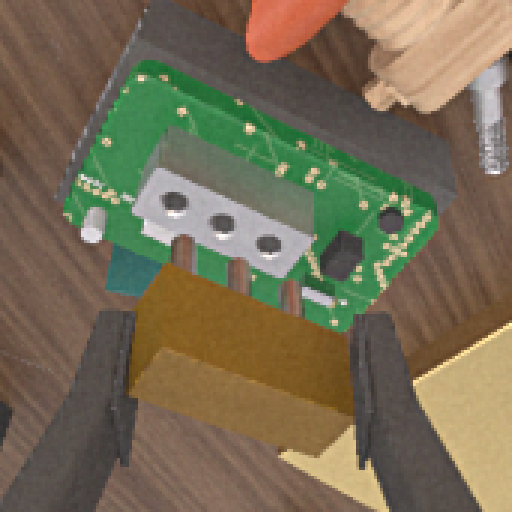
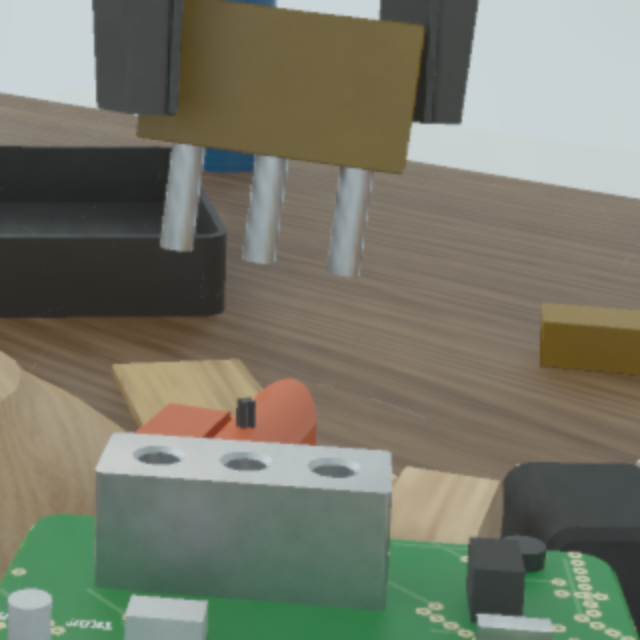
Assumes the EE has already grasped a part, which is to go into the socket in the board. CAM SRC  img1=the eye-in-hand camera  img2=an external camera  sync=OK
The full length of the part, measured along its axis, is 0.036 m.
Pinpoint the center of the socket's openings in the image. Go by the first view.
(222, 225)
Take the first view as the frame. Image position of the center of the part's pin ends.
(237, 266)
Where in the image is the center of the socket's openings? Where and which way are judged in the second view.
(246, 461)
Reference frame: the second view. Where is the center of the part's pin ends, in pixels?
(258, 260)
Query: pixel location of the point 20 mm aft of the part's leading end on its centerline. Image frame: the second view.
(277, 121)
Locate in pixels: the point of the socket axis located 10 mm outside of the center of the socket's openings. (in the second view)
(248, 391)
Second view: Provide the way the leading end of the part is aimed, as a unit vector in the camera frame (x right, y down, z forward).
[-0.12, 0.99, 0.10]
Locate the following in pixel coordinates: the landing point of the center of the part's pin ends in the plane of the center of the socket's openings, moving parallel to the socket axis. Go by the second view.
(252, 429)
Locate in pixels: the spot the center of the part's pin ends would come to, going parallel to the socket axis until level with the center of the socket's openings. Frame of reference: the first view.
(248, 187)
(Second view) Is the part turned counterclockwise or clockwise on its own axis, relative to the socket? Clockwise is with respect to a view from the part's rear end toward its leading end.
Clockwise
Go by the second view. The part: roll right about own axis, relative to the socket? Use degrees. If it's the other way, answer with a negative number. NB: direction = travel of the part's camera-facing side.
-4
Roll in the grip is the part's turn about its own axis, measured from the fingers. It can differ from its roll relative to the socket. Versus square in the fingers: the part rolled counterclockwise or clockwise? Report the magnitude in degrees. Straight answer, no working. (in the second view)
32 degrees clockwise
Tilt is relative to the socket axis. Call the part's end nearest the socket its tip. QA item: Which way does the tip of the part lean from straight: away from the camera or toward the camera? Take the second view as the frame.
The tip leans 5° toward the camera.
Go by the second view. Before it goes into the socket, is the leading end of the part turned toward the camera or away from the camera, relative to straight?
toward
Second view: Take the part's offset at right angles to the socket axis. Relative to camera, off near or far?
Far
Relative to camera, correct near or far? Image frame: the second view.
Near
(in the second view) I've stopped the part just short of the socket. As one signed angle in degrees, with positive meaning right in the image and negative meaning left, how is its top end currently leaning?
6°
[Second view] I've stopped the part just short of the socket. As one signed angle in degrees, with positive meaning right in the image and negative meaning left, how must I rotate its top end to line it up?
-6°
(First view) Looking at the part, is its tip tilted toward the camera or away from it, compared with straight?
away
